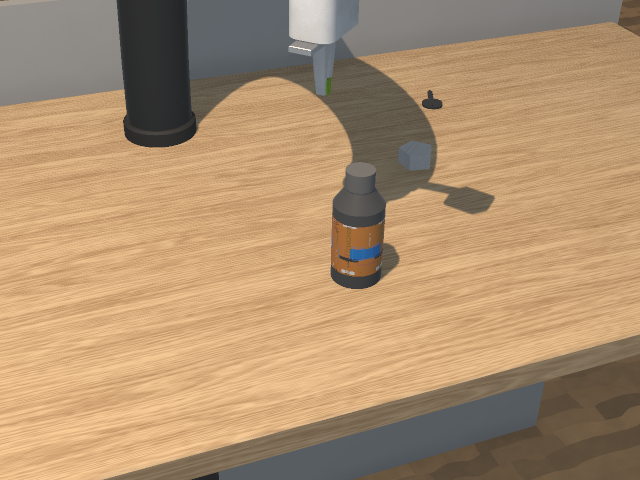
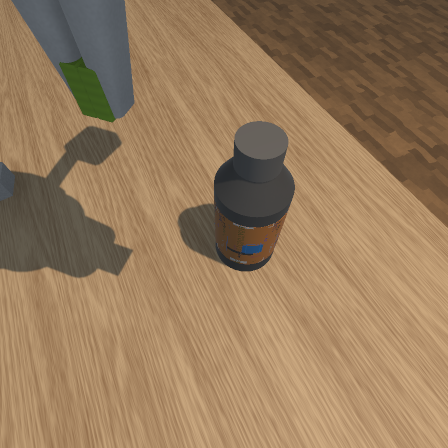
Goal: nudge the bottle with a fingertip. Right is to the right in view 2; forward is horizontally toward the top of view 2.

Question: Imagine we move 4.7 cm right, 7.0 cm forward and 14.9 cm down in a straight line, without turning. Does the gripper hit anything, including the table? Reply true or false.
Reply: true
